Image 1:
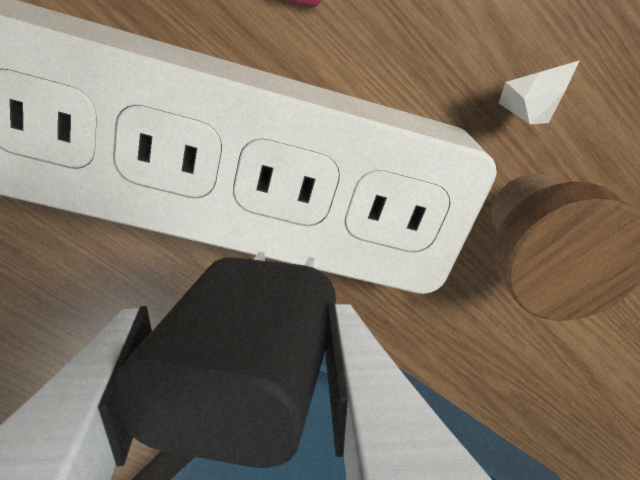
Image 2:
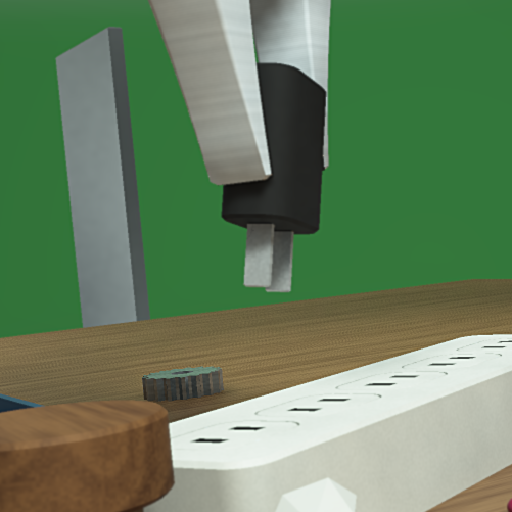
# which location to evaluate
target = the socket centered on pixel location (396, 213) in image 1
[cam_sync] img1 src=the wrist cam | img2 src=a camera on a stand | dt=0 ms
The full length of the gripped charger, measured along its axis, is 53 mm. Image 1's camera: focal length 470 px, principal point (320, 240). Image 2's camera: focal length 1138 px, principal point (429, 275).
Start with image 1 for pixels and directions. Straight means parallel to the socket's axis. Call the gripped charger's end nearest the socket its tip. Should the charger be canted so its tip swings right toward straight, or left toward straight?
Left
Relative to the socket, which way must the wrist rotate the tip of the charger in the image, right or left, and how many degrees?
Left, 10 degrees
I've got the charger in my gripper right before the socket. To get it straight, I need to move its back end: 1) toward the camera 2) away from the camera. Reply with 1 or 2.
2
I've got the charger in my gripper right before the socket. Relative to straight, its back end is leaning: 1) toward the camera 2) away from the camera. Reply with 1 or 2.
1
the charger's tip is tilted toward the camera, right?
no
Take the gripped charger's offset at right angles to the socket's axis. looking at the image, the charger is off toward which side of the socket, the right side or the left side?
the left side
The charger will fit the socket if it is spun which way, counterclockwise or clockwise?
clockwise
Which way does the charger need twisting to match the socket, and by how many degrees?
Clockwise, 14°
